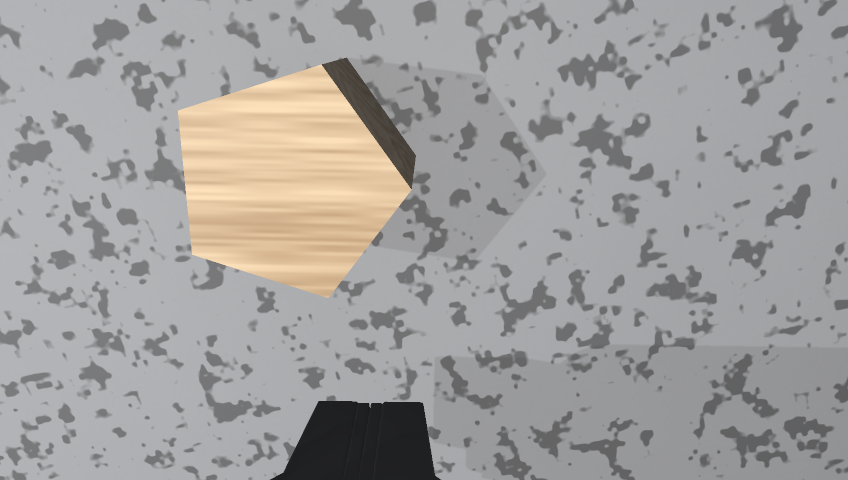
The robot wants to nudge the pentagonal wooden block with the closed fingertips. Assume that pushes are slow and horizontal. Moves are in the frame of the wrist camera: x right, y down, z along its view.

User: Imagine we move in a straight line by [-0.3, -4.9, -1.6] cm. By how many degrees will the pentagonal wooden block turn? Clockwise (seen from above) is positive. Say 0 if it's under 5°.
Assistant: -28
